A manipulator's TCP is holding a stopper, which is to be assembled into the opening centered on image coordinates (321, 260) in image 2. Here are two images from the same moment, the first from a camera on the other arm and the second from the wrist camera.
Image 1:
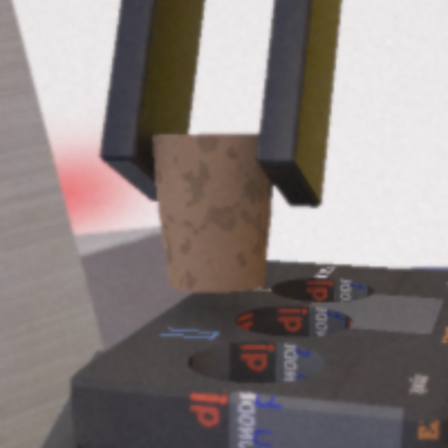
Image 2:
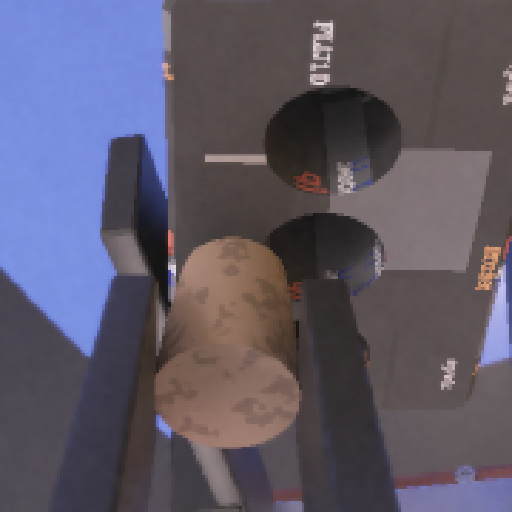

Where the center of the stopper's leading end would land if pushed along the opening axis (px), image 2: (233, 256)
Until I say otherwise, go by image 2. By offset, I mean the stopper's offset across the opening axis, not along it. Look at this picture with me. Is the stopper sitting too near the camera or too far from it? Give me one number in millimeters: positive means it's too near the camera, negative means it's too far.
+2 mm
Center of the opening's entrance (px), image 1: (293, 320)
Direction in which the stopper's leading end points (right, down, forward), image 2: [0.04, -0.63, 0.77]
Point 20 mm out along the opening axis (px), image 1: (295, 200)
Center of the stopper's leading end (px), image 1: (217, 285)
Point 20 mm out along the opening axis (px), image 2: (328, 357)
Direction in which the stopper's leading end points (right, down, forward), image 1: [0.01, 0.99, 0.17]
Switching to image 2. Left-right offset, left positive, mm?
14 mm
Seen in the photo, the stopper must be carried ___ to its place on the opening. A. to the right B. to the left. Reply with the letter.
A
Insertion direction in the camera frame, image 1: [-0.01, 0.97, 0.26]
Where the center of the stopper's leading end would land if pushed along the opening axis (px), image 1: (217, 313)
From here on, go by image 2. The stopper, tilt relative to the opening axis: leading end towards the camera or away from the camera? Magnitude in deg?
Away, 5°
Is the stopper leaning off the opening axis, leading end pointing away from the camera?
Yes
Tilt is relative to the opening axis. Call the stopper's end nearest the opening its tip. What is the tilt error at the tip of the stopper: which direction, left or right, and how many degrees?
Right, 2°
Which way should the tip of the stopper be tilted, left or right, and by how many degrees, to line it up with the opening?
Left, 2 degrees
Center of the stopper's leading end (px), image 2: (233, 278)
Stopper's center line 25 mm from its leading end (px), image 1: (213, 135)
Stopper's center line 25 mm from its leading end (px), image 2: (225, 397)
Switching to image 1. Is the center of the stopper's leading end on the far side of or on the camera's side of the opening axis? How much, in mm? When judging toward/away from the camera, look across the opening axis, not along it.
Far side, 4 mm
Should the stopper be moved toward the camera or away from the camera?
toward the camera
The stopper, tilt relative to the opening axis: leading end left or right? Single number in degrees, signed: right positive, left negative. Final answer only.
+1
